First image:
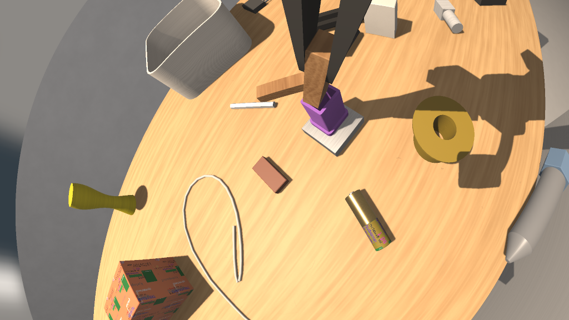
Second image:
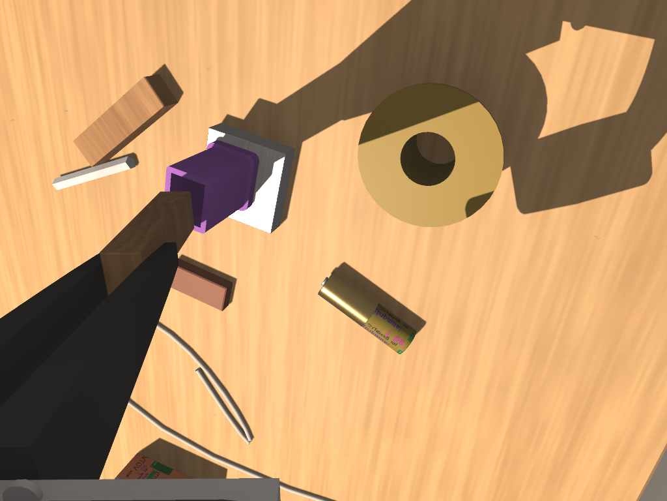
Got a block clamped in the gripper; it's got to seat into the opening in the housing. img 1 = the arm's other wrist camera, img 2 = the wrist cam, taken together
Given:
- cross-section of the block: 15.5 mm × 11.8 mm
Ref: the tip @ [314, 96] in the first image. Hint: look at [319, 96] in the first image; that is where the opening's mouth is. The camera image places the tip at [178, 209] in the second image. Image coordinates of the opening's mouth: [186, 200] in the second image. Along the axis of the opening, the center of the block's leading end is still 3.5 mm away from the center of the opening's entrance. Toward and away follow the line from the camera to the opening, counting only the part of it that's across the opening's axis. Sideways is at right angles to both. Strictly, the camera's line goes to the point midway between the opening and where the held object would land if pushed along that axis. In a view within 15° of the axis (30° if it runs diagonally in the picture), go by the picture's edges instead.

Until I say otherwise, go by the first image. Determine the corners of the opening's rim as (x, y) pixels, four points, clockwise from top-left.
[319, 82], [336, 91], [320, 111], [303, 101]

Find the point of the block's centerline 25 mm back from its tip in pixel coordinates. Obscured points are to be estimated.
[318, 79]

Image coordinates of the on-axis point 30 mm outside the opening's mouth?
[308, 71]

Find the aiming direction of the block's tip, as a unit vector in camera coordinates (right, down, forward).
[0.06, 0.12, 0.99]

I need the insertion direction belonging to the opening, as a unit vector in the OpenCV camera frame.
[0.37, 0.24, 0.90]

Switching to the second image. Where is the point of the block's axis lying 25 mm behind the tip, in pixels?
[159, 232]

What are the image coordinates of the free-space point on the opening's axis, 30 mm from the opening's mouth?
[137, 227]

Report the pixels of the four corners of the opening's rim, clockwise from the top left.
[171, 172], [205, 185], [200, 227], [168, 215]

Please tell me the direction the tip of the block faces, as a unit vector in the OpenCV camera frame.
[-0.01, -0.40, 0.92]

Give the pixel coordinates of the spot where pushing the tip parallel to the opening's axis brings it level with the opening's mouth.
[183, 206]

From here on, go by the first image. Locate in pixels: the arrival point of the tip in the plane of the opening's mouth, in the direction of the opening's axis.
[316, 98]

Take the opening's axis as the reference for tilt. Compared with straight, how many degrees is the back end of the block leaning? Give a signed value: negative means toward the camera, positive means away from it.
-14°

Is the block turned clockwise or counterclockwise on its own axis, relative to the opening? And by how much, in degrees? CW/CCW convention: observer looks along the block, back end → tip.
Counterclockwise, 14°

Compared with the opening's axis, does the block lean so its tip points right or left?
Left

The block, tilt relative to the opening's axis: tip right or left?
Left
